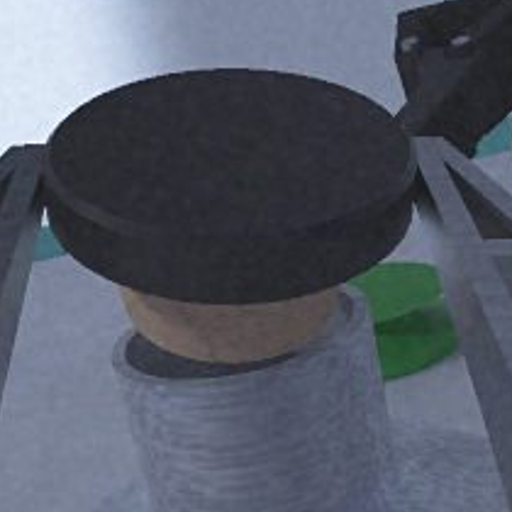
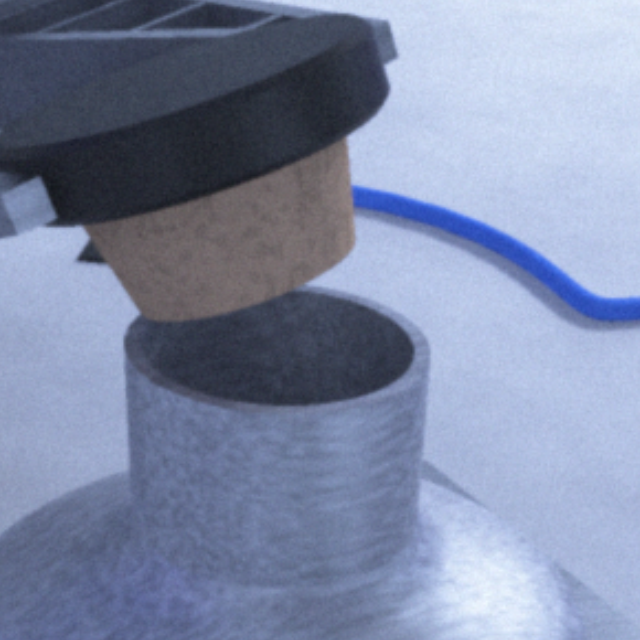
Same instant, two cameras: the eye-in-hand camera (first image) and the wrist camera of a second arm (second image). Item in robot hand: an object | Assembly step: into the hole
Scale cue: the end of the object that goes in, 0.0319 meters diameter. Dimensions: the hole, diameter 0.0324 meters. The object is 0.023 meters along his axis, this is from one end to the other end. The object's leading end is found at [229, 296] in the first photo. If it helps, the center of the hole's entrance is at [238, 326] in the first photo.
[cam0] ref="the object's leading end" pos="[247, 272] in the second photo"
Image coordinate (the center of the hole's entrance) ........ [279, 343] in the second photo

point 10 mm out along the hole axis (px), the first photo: [223, 259]
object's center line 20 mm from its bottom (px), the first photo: [229, 160]
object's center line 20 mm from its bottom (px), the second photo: [187, 104]
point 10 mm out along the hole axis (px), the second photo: [280, 263]
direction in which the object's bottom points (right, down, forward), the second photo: [0.27, 0.82, 0.50]
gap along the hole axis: 7 mm
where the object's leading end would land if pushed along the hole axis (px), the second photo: [246, 325]
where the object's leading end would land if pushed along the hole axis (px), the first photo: [240, 343]
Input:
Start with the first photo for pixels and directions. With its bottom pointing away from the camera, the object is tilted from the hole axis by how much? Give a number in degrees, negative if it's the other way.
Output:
18
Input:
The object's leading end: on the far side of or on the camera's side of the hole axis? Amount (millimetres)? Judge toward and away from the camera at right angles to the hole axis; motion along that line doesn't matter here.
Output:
camera's side, 6 mm
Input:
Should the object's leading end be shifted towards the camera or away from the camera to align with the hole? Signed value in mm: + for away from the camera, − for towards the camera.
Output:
6
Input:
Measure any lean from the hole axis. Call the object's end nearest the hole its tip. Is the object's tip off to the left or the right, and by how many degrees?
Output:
The left, 10°
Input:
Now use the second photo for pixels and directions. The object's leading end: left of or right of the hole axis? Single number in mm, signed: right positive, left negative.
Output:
-4
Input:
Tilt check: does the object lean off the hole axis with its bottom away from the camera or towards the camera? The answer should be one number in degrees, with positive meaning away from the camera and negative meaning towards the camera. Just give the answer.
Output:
-6
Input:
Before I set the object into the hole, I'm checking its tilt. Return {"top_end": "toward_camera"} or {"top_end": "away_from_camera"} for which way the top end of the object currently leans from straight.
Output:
{"top_end": "away_from_camera"}
